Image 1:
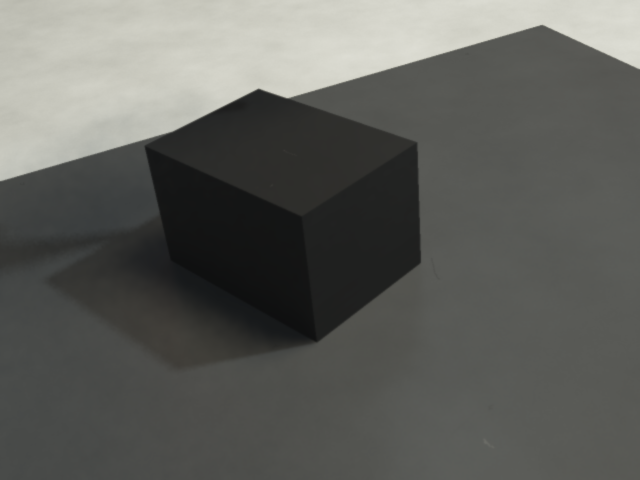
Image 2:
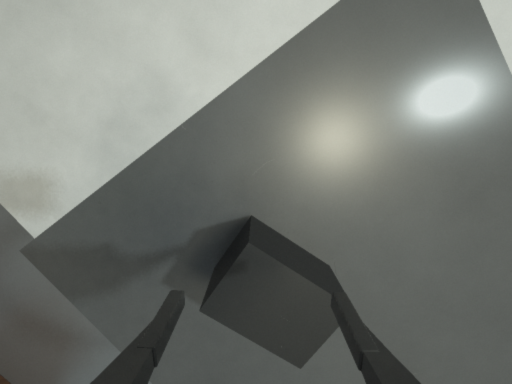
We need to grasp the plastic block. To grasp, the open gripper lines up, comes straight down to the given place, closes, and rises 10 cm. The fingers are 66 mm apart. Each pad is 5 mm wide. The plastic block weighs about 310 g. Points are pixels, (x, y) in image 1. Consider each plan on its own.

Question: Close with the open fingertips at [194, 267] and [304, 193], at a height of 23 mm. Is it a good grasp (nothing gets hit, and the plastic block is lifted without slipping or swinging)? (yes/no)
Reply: no

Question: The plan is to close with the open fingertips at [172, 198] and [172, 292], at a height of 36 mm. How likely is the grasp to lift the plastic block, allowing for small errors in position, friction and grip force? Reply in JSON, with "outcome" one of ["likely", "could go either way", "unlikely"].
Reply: {"outcome": "unlikely"}
